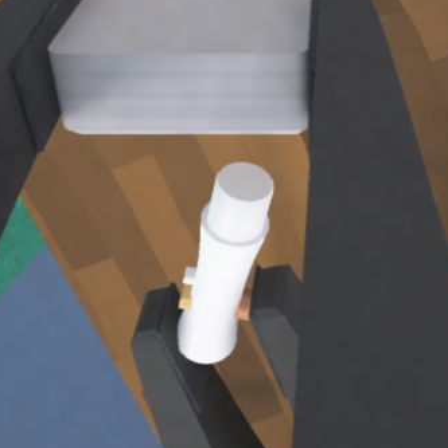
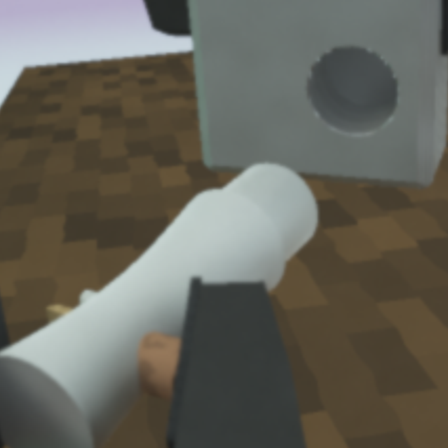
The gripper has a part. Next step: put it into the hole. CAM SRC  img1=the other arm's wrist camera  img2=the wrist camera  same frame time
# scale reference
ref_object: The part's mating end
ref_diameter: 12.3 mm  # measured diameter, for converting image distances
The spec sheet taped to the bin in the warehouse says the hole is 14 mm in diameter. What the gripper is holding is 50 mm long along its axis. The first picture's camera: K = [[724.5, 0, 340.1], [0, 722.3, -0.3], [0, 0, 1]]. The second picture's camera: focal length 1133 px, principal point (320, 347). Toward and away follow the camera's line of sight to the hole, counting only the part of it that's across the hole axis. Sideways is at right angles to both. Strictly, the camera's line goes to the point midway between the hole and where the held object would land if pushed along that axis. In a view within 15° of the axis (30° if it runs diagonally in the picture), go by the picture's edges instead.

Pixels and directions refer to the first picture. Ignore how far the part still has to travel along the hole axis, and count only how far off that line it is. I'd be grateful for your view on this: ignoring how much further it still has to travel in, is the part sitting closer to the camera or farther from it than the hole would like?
farther
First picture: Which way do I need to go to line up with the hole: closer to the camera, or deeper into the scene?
Closer to the camera.
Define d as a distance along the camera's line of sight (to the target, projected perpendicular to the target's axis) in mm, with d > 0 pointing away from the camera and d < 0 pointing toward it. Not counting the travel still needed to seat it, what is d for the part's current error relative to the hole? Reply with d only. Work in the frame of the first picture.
3.6
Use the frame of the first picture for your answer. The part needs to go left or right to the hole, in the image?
Right
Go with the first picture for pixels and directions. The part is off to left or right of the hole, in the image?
Left
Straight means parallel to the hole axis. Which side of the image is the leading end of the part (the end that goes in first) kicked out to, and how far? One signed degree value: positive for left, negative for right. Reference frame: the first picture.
-14°
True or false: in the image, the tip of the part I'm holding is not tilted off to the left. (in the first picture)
True
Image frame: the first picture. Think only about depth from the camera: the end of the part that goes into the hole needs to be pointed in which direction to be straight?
Away from the camera
